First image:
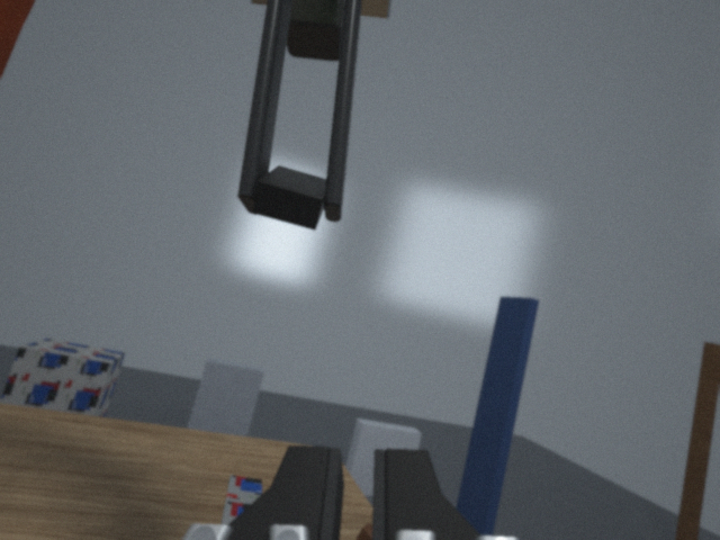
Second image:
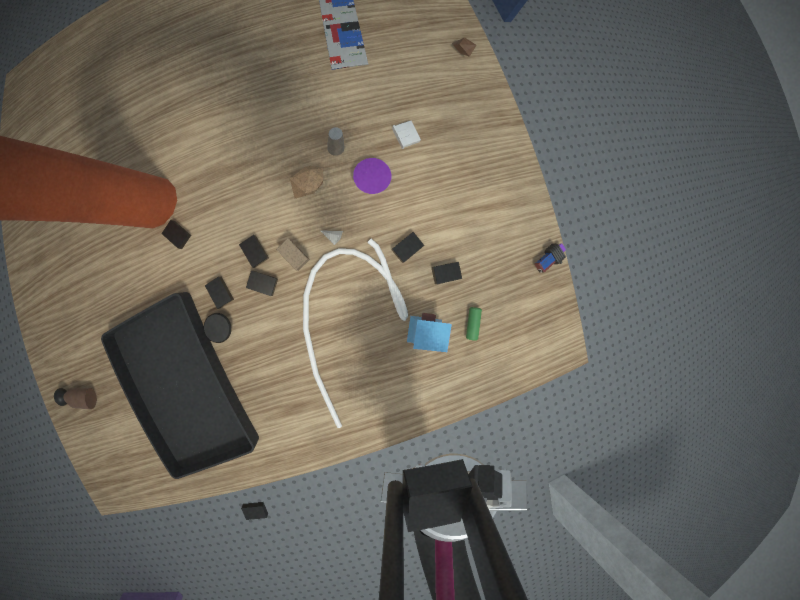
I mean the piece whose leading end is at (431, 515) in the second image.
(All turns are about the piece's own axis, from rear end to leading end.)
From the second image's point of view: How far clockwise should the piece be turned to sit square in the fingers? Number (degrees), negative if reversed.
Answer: 11
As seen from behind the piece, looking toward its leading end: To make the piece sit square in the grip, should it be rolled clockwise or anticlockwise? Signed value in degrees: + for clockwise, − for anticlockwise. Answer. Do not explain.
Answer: 11
